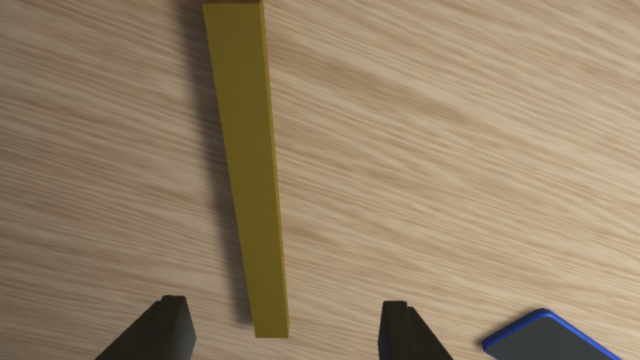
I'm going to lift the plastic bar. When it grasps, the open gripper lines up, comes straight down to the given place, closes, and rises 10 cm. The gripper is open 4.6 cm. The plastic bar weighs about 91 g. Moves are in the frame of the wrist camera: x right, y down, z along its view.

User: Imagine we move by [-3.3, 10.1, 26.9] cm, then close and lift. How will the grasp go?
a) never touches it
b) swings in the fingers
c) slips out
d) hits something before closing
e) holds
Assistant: e

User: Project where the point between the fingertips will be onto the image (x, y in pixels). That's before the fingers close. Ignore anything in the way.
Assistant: [272, 336]
